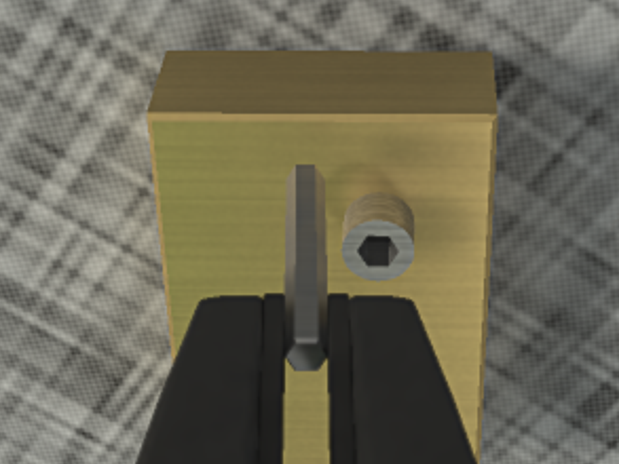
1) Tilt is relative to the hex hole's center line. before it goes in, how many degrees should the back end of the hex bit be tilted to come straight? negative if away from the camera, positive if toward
-2°
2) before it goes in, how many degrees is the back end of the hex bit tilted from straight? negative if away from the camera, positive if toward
+2°
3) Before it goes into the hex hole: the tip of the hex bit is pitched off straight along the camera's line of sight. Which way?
Away from the lens
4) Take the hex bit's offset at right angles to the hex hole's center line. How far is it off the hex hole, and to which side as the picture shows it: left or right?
8.2 mm to the left
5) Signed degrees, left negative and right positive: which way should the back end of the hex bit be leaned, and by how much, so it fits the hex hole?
-4°
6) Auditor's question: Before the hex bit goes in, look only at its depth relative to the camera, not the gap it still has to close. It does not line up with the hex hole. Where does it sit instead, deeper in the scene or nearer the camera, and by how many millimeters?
Nearer the camera, 9.3 mm
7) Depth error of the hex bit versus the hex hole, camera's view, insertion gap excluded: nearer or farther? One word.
nearer
